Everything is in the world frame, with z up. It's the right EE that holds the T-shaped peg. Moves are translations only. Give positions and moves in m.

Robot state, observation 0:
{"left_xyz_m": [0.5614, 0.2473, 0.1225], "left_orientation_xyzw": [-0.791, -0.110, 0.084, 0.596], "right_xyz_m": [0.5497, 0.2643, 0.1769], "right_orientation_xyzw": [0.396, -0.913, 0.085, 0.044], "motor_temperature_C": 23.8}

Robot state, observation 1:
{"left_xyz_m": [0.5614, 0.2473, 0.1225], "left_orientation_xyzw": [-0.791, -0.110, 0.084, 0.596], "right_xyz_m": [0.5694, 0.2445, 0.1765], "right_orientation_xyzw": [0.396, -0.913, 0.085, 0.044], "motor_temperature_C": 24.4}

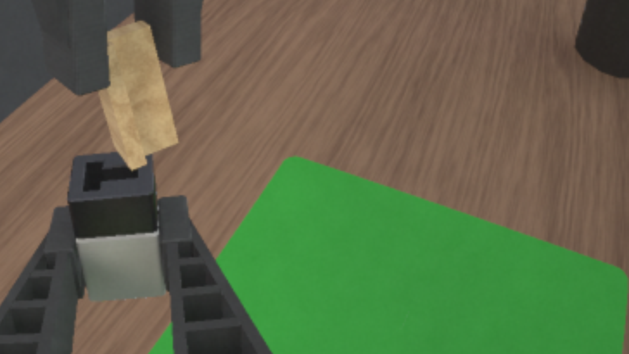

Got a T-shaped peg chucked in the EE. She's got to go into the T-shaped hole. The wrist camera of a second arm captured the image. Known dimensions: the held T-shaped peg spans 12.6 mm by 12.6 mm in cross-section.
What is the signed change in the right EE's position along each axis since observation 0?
[0.0197, -0.0198, -0.0004]

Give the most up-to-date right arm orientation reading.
[0.396, -0.913, 0.085, 0.044]

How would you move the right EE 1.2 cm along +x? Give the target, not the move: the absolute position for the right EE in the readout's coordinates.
[0.5814, 0.2445, 0.1765]
